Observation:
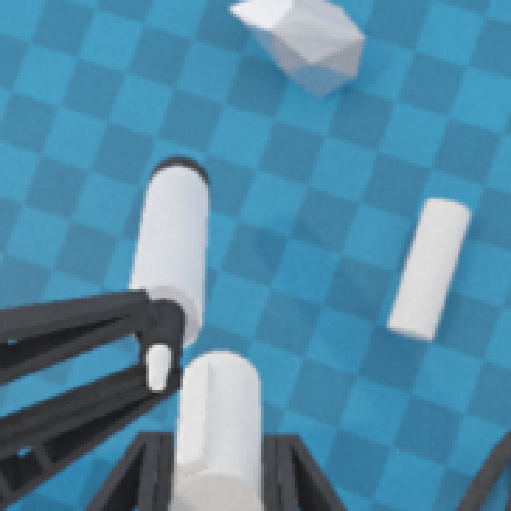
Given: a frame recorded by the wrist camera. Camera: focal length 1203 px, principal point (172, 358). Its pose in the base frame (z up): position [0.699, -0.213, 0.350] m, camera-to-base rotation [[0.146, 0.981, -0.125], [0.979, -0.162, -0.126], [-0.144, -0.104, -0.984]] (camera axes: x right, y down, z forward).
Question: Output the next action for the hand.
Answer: Move the held marker cap 10.2 mm left and 5.3 mm farther from the camera. Then slide it straight on.

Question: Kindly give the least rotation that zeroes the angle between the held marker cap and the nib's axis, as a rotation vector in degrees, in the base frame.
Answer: [0, 1, 0]

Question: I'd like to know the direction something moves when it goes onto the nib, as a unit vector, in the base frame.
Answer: [-0.55, 0.00, -0.84]
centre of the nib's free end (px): (156, 383)
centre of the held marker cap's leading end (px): (221, 386)
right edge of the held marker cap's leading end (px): (259, 388)
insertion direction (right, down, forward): [0.04, -0.45, 0.89]
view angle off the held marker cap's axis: 27°
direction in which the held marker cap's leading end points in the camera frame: [0.05, -0.43, 0.90]
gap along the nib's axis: 9.4 mm
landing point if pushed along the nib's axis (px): (221, 358)
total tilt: 1°
